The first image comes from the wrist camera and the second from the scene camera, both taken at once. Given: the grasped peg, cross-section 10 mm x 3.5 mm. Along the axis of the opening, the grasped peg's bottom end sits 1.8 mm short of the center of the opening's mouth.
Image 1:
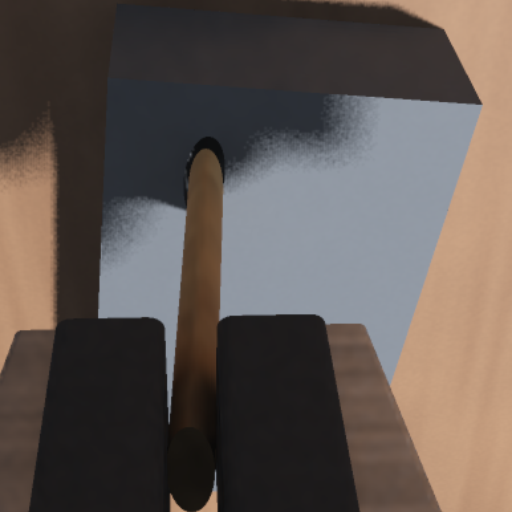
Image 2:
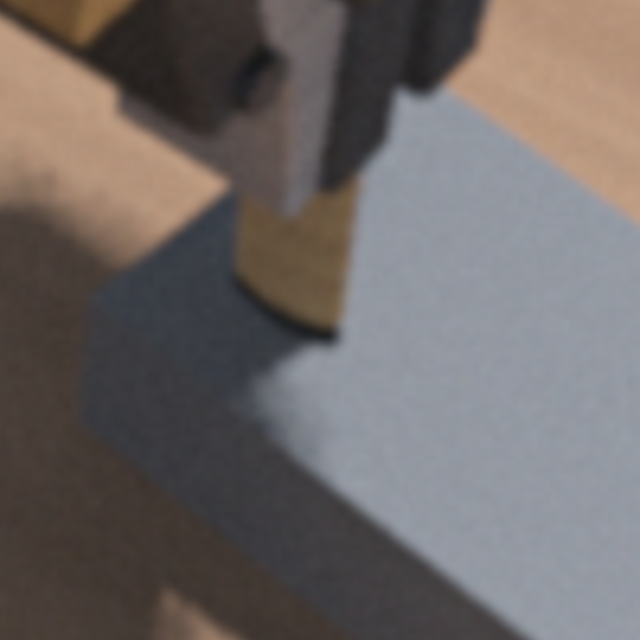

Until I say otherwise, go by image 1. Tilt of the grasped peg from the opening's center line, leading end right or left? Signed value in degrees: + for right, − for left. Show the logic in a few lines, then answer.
Leading end at (205, 189)
30 mm back along its center line: (192, 431)
If it were straight, that would be at (215, 432)
The difference has a component of 23.1 px left
At about 13.38 px/mm, that's 23.1 / 13.38 = 1.7 mm
Its rear end leans asin(1.7 / 30) = 3° that way, so its leading end points right
=> 3
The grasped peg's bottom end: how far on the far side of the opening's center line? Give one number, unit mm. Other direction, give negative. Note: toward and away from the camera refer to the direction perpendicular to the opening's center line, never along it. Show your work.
Image 1: leading end at (205, 189), opening at (204, 179)
Image 2: leading end at (289, 289), opening at (286, 305)
Let g be the gap along the axis, d the offset away from image 1's camera, and s the offset to the right in image 1
s ≈ 0.1 mm
In image 1 it looks 1.0 mm out along the axis: 0.6 g + 0.8 d = 1.0
In image 2 it looks 1.2 mm out along the axis: 0.62 g - 0.35 d + 0.7 s = 1.2
Solving: g = 1.8 mm, d = -0.1 mm
=> -0.1
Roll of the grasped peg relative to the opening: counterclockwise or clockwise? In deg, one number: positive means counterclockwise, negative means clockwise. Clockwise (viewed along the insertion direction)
6
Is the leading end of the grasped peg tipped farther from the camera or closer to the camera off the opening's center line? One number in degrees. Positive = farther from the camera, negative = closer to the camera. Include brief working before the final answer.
Leading end at (205, 189)
30 mm back along its center line: (192, 431)
If it were straight, that would be at (215, 432)
The difference has a component of 1.7 px closer to the camera
At about 8.5 px/mm, that's 1.7 / 8.5 = 0.2 mm
Its rear end leans asin(0.2 / 30) = 0° that way
=> 0
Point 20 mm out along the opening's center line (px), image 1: (209, 319)
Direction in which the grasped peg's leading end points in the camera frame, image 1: [0.04, -0.59, 0.81]
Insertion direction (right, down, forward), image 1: [-0.02, -0.59, 0.81]
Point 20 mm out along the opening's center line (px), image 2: (314, 136)
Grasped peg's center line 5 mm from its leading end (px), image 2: (293, 250)
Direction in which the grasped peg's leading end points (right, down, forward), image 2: [-0.04, 0.61, 0.79]
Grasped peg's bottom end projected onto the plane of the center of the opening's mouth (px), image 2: (287, 304)
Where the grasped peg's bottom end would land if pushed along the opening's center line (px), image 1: (205, 178)
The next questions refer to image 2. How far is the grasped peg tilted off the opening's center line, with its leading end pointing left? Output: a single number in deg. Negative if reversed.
-2
